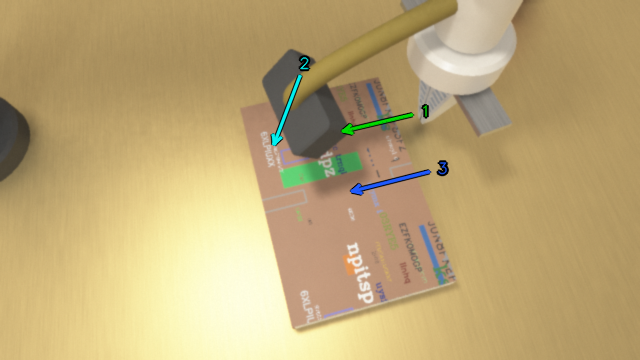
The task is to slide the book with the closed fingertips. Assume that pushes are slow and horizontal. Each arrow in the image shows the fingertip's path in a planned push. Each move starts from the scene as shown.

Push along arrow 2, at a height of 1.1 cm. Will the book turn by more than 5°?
Yes.

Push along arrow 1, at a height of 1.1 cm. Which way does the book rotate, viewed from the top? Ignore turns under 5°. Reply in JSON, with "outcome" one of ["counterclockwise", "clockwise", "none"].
{"outcome": "counterclockwise"}
